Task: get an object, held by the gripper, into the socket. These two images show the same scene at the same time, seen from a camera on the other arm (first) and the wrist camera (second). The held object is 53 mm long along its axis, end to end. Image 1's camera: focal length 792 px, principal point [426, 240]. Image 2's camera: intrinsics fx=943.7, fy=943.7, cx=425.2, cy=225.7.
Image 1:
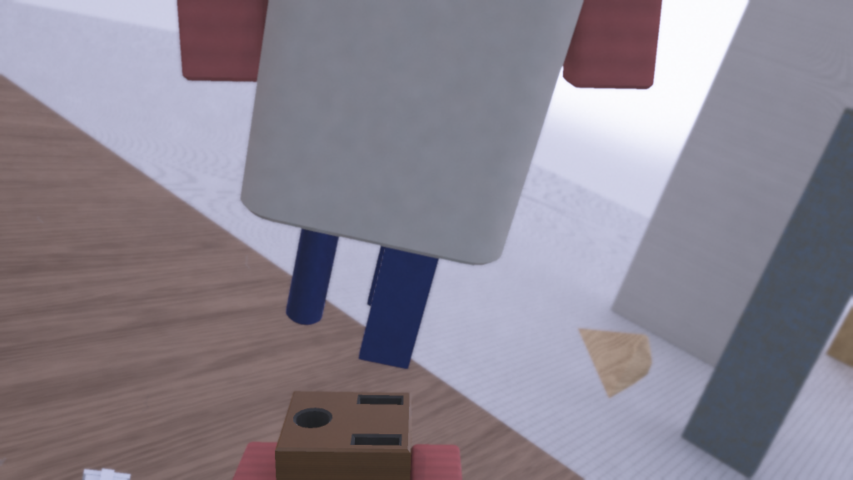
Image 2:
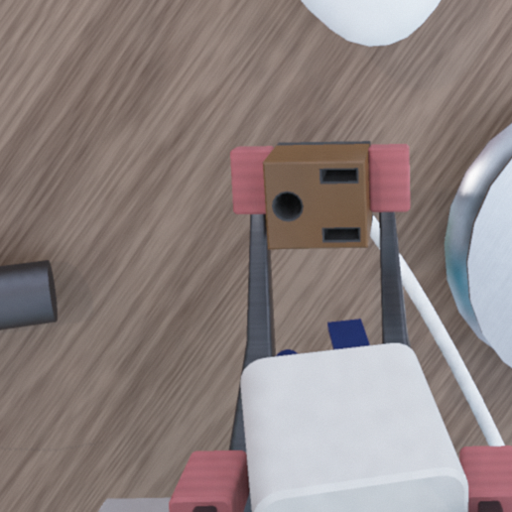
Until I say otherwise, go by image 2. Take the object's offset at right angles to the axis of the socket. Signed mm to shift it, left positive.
10 mm
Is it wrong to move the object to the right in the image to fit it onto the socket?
Yes
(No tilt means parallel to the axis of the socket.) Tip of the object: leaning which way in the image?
Left
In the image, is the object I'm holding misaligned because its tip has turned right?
No
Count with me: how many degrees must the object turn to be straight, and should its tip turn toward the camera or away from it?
4 degrees, away from the camera.
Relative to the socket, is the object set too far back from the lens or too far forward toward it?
Too far back from the lens, 20 mm.
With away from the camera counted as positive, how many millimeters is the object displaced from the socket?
20 mm
